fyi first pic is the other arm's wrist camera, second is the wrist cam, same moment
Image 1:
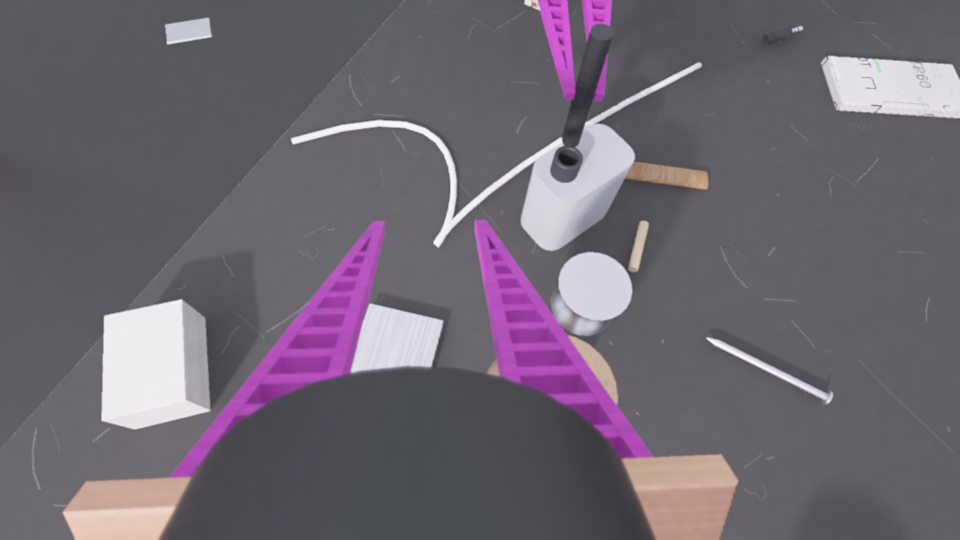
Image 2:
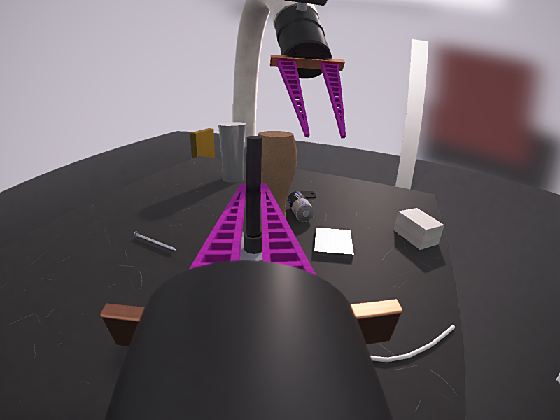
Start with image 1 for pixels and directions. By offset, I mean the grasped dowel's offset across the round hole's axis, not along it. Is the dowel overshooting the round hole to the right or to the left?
left
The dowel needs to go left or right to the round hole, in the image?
Right
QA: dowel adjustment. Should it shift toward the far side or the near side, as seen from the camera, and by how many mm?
Near side, 7 mm
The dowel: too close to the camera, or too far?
Too far
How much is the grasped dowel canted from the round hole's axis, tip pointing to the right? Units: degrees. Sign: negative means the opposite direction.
1
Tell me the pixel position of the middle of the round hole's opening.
[568, 156]
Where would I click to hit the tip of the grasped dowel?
[570, 140]
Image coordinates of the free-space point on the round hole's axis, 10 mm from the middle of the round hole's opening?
[572, 144]
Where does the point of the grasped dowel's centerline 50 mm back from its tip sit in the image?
[591, 66]
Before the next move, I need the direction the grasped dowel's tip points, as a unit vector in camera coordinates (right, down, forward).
[-0.03, 0.42, 0.91]
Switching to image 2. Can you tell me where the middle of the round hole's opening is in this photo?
[253, 233]
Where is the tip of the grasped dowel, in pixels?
[253, 232]
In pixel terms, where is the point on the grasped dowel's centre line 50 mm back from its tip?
[253, 165]
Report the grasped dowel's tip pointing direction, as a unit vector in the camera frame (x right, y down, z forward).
[-0.05, 0.90, 0.43]
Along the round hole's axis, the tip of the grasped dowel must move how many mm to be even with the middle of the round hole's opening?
5 mm
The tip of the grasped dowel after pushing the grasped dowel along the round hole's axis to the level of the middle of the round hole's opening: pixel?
[253, 238]
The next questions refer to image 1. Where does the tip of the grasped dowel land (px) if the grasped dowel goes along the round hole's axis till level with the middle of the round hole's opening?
[568, 146]
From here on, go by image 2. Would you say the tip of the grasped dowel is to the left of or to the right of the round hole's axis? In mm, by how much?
Left, 1 mm
